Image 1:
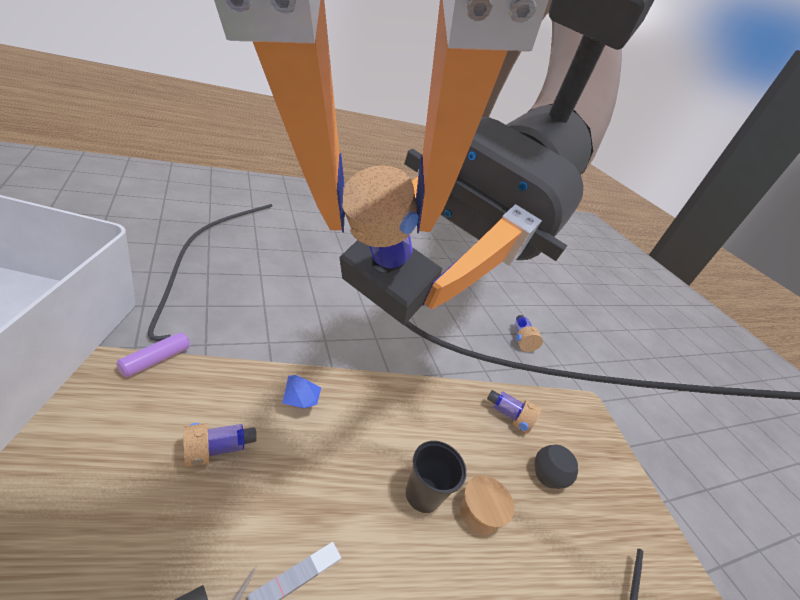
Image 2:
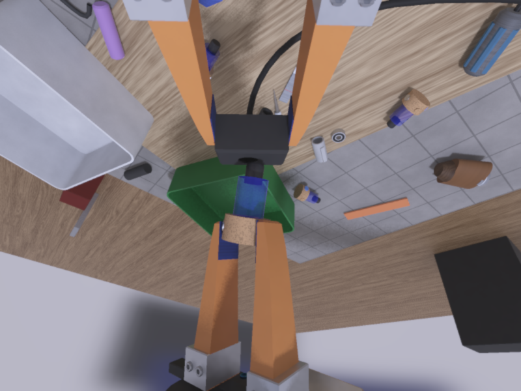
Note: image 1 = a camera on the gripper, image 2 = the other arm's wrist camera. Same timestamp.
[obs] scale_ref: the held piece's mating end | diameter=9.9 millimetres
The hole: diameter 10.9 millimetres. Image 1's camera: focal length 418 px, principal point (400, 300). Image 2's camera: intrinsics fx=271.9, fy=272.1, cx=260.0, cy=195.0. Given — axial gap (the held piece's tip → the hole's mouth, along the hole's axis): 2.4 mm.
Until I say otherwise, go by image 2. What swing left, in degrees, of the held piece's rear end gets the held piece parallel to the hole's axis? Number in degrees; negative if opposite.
-8
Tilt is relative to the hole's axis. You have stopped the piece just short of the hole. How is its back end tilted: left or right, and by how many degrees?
Left, 8°
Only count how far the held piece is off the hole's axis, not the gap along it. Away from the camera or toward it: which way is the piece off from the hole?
toward
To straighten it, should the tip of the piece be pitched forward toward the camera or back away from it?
The tip should be pitched back away from the camera.
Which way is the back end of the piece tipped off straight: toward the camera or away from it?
The back end is tipped away from the camera.
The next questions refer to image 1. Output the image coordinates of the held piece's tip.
(394, 260)
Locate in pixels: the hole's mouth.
(384, 260)
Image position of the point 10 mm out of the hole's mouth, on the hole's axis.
(385, 247)
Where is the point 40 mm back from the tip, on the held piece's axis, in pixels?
(378, 198)
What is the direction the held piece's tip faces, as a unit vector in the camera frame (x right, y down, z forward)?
[0.13, 0.44, 0.89]
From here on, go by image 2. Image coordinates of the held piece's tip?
(255, 163)
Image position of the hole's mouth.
(248, 160)
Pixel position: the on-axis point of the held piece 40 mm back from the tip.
(245, 236)
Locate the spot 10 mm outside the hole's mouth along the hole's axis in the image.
(248, 178)
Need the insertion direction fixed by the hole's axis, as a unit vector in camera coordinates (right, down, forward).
[0.00, -0.99, 0.15]
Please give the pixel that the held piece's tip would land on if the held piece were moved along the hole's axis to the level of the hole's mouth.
(255, 159)
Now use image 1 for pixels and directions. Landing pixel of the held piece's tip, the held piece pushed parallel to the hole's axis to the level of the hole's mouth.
(394, 263)
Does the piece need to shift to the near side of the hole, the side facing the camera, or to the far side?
far
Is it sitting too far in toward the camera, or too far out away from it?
Too far in toward the camera
